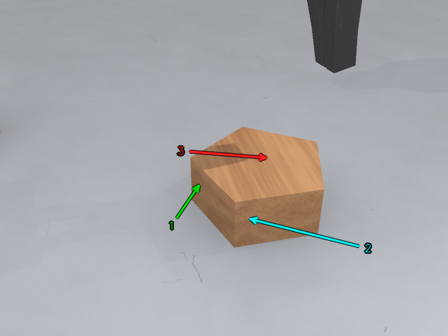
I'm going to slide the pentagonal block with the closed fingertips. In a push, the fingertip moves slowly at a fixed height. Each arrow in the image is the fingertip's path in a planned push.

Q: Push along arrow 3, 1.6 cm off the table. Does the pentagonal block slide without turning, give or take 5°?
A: No
